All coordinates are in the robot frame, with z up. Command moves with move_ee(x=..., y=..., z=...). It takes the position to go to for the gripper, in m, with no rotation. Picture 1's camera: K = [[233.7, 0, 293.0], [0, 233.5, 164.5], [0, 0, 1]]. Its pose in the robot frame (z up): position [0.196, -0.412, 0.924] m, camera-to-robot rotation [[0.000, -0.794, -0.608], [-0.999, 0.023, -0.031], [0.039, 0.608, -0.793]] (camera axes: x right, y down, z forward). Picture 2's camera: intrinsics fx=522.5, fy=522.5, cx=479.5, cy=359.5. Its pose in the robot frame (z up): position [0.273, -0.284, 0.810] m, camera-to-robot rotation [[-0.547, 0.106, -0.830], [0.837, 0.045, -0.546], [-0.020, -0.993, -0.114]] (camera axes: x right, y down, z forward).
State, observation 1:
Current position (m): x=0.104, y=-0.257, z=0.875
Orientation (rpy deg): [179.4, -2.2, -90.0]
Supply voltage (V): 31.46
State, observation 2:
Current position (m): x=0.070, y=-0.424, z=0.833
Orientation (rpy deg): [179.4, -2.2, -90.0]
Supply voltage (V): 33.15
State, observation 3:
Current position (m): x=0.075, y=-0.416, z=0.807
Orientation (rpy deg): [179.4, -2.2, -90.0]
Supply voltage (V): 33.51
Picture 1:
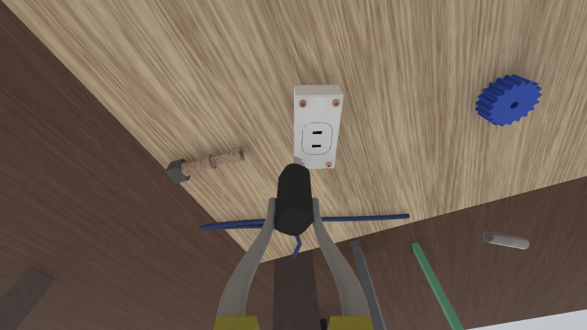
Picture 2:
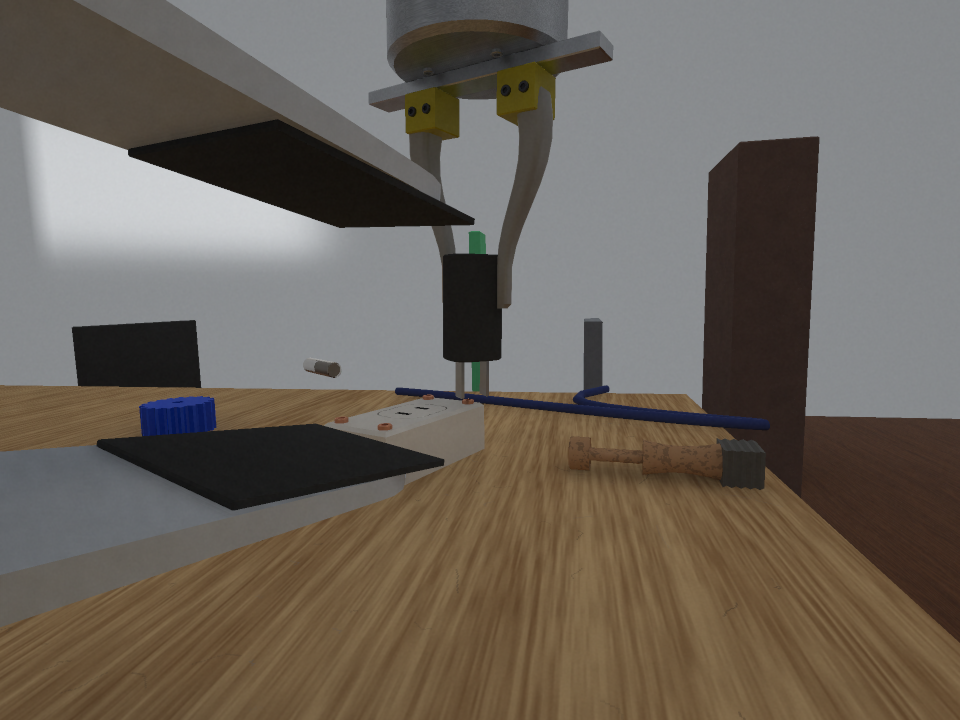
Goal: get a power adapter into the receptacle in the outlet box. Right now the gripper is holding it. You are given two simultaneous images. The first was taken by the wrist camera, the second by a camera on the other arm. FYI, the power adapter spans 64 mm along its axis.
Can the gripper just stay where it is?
move_ee(x=0.075, y=-0.416, z=0.807)

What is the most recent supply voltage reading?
33.51 V
